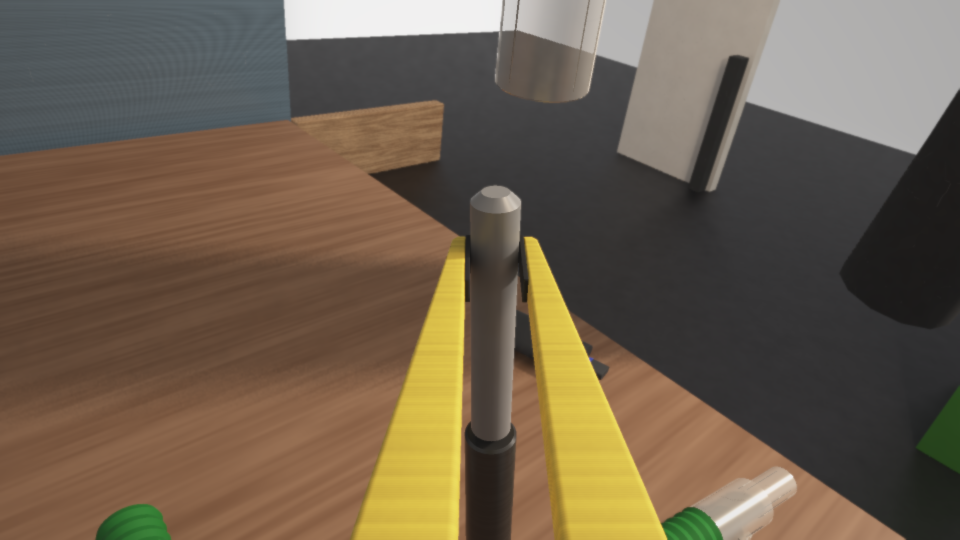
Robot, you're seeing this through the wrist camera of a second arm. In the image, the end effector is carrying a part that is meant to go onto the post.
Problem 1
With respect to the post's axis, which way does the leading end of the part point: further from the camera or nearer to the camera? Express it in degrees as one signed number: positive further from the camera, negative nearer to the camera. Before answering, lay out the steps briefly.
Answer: If it were straight, the part would be seen about 75° from end-on
It's seen about 71° from end-on
Its back end leans 75 - 71 = 4° nearer to the camera, so its leading end points further from the camera
Answer: 4

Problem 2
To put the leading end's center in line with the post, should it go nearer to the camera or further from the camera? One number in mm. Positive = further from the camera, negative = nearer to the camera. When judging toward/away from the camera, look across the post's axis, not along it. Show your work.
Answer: Leading end at [541, 85], post at [495, 191]
Gap along the axis ≈ 20.9 mm
Pushed straight on, it lands at [533, 220]
Its miss has a component of 27.4 px nearer to the camera
Scale that way ≈ 2.72 px/mm
Offset = 27.4 / 2.72 = 10.1 mm
Answer: 10.1

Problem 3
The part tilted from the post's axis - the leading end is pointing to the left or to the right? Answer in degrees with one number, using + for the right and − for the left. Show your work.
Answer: Leading end at [541, 85]
10 mm back along its center line: [552, 9]
If it were straight, that would be at [546, 7]
The difference has a component of 6.2 px to the right
At about 7.82 px/mm, that's 6.2 / 7.82 = 0.8 mm
Its back end leans asin(0.8 / 10) = 5° that way, so its leading end points to the left
Answer: -5

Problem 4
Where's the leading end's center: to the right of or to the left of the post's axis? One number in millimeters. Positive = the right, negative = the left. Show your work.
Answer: Leading end at [541, 85], post at [495, 191]
Gap along the axis ≈ 20.9 mm
Pushed straight on, it lands at [533, 220]
Its miss has a component of 38.5 px to the right
Scale that way ≈ 6.11 px/mm
Offset = 38.5 / 6.11 = 6.3 mm
Answer: 6.3
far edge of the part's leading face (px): [540, 70]
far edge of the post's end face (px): [496, 185]
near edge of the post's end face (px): [495, 198]
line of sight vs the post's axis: 65°
